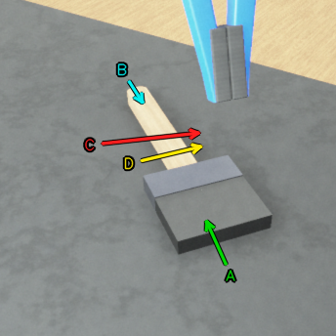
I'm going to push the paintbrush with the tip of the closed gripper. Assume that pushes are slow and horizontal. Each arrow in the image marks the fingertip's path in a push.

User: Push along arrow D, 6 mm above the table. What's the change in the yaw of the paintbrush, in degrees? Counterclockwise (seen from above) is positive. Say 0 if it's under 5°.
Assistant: -28
